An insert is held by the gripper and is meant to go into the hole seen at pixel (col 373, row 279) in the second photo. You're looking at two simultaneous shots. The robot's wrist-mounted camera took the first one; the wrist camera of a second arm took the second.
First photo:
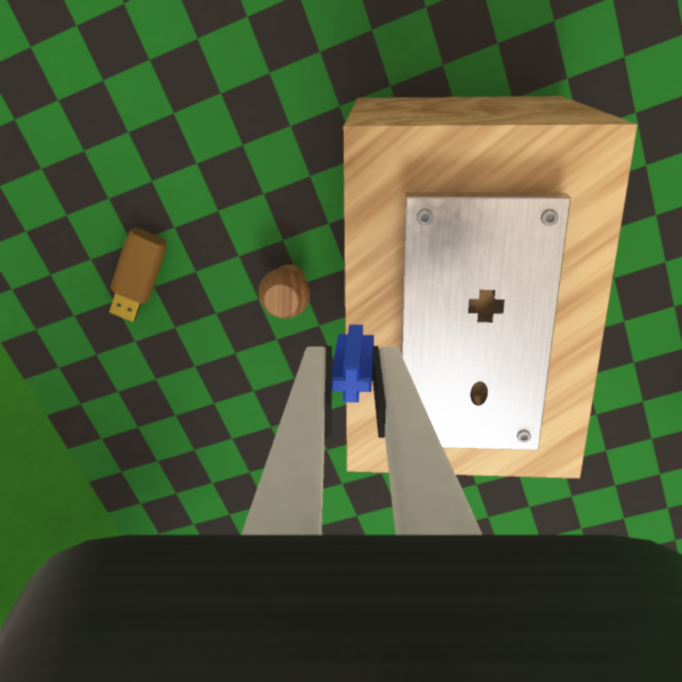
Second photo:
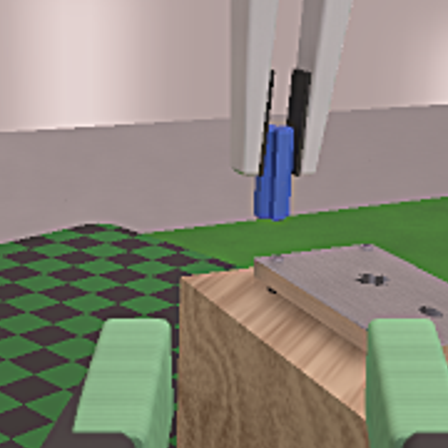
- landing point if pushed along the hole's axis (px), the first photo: (359, 307)
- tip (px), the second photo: (271, 217)
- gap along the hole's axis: 24 mm
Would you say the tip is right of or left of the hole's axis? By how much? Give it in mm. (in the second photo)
left, 32 mm
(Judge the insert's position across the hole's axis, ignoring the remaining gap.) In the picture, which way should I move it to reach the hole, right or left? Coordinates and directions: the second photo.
right
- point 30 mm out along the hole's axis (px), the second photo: (380, 186)
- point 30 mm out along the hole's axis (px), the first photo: (500, 348)
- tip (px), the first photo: (356, 339)
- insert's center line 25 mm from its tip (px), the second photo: (275, 131)
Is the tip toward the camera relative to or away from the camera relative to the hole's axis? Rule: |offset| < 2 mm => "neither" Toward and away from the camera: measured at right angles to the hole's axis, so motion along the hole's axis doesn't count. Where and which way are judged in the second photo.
toward
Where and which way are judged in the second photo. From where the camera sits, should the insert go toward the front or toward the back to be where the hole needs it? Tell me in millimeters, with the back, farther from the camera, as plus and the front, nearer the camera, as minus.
+21 mm
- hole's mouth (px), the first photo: (486, 306)
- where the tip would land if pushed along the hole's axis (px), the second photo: (267, 295)
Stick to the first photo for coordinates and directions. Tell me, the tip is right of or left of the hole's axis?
left
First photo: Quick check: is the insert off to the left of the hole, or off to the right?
It's off to the left.
